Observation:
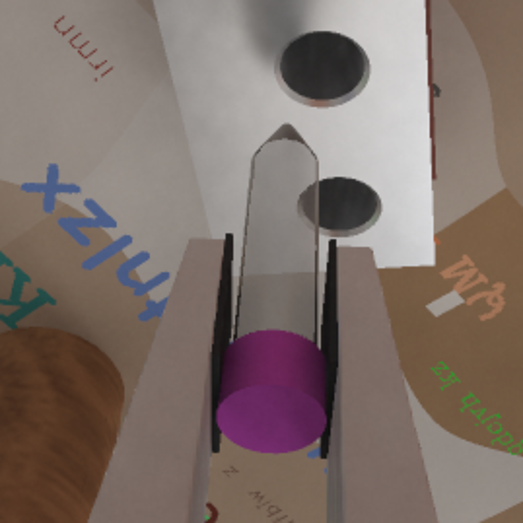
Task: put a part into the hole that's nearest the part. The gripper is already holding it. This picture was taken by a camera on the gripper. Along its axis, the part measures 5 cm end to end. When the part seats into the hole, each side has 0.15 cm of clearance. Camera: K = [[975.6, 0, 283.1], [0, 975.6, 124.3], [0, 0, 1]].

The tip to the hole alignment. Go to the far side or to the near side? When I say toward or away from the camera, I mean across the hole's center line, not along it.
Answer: Near side
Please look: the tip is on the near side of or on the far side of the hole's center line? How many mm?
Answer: Far side, 5.6 mm
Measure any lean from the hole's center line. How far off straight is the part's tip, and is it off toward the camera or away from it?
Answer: 4°, away from the camera
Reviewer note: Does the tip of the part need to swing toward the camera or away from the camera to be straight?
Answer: The tip needs to swing 4° toward the camera.
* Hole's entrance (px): (322, 70)
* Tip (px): (286, 130)
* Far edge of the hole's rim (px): (320, 103)
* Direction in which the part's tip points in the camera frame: [0.03, -0.59, 0.81]
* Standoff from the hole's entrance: 7.0 mm
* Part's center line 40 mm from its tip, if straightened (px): (275, 362)
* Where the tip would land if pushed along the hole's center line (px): (288, 99)
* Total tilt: 4°
